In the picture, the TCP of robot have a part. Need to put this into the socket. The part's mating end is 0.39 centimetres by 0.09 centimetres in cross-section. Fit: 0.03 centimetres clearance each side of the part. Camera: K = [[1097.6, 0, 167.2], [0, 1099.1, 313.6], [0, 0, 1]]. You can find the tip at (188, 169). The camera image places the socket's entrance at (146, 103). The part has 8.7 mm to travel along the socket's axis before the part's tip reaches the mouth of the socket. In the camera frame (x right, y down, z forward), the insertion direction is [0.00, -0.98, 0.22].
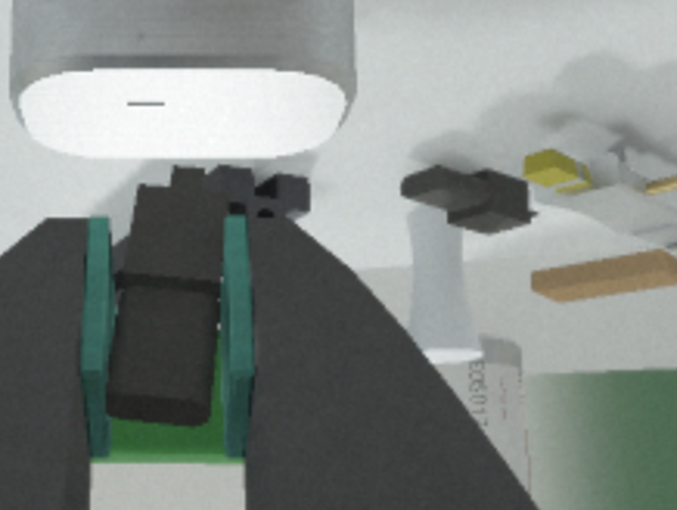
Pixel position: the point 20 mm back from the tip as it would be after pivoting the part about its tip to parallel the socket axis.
(189, 332)
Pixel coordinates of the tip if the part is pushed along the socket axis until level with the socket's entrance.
(188, 101)
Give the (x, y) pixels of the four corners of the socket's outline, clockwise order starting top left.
(127, 100), (164, 100), (164, 105), (127, 105)
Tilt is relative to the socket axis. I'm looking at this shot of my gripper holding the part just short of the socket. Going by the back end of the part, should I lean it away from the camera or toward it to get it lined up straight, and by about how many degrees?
Away from the camera, 26.9°
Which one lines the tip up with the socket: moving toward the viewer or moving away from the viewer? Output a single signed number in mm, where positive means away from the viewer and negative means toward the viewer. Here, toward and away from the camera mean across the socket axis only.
0.5
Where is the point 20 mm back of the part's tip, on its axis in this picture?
(171, 294)
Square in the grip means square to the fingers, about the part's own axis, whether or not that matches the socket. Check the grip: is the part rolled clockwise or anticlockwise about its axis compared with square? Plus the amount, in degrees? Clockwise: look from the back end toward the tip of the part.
Hard to tell from this view: probably between 17.0° clockwise and 27.0° anticlockwise. A closer look or another angle would help.
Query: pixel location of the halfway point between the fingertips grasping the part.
(167, 263)
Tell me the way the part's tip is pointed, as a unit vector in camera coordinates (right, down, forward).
[0.11, -0.77, 0.63]
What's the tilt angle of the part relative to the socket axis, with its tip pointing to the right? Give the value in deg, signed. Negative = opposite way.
6.2
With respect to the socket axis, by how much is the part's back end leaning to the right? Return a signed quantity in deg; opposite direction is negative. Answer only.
-6.2
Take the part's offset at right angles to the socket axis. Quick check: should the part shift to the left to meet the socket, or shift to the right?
It should shift to the left.
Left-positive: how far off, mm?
-5.2 mm
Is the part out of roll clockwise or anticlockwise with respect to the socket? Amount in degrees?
Can't tell exactly from this view: somewhere between 11.0° clockwise and 33.0° anticlockwise. A closer look or another angle would help.
